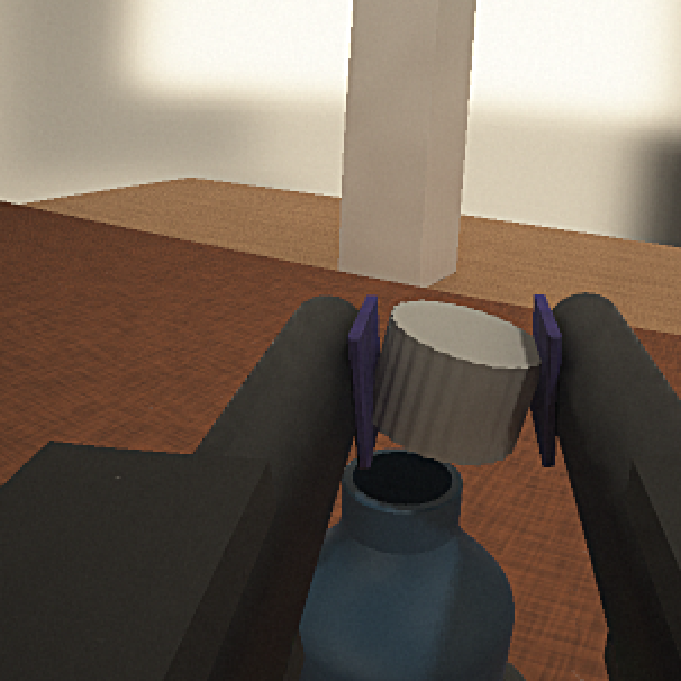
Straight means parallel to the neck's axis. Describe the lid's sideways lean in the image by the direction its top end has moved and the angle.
Right, 11°
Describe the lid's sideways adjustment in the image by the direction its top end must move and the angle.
Left, 11°
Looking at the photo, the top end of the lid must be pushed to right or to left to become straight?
left
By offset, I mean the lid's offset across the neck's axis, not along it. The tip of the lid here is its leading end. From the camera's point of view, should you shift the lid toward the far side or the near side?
The far side
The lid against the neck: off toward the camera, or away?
toward the camera
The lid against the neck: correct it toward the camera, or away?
away
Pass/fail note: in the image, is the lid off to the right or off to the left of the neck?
Off to the right
